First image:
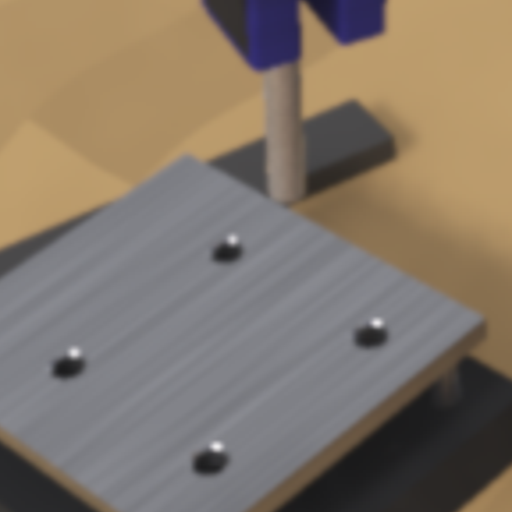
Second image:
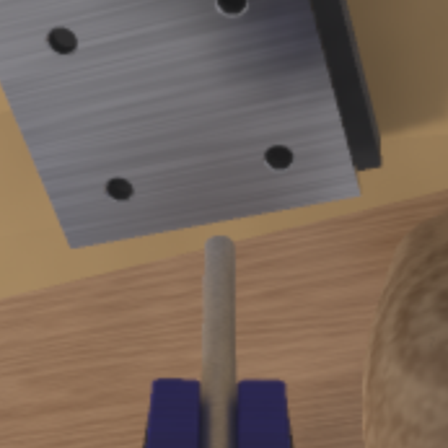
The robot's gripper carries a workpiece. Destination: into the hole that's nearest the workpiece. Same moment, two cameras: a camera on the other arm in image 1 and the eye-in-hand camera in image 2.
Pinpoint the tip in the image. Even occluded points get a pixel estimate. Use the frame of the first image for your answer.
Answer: [286, 191]

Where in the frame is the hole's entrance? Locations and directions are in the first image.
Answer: [370, 334]

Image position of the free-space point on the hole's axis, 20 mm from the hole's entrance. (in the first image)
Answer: [350, 231]

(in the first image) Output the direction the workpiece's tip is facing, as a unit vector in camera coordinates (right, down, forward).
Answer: [-0.04, 0.65, 0.76]

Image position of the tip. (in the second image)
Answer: [219, 246]

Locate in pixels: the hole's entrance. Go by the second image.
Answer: [279, 158]

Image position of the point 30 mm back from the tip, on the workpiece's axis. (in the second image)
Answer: [218, 393]

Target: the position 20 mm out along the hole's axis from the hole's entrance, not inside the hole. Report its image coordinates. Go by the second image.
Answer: [272, 217]

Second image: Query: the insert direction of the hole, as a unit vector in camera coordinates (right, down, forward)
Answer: [0.13, -0.47, 0.87]

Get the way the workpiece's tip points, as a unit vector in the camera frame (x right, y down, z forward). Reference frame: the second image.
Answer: [0.02, -0.57, 0.82]

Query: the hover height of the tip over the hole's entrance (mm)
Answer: 30.5 mm

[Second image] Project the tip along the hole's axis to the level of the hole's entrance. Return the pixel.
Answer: [238, 153]

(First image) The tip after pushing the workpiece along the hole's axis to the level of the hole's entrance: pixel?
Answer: [322, 353]

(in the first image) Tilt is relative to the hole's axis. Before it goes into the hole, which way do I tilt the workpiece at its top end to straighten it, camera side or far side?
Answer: Far side

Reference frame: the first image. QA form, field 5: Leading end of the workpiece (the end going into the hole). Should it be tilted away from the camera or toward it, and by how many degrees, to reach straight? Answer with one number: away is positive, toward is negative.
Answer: -4°

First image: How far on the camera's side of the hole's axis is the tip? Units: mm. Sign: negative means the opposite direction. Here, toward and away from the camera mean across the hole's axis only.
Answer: 1.9

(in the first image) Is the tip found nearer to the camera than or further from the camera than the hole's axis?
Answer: Nearer

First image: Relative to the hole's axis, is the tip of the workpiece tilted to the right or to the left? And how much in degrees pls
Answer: Left, 8°

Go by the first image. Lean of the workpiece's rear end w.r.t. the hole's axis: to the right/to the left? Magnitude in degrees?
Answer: Right, 8°
